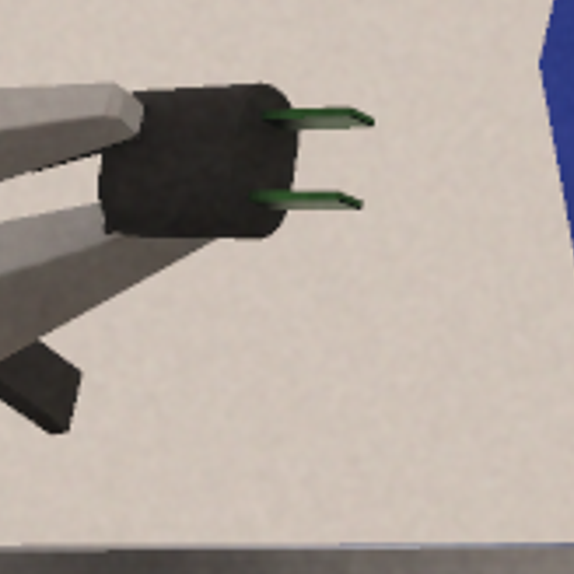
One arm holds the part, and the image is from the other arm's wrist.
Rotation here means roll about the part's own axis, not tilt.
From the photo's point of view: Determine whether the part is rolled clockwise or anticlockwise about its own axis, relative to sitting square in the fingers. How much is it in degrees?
Anticlockwise, 17.7°
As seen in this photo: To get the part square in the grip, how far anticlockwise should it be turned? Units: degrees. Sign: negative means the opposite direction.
-17.7
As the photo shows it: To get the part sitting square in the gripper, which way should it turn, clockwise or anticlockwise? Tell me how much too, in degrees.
Clockwise, 17.7°
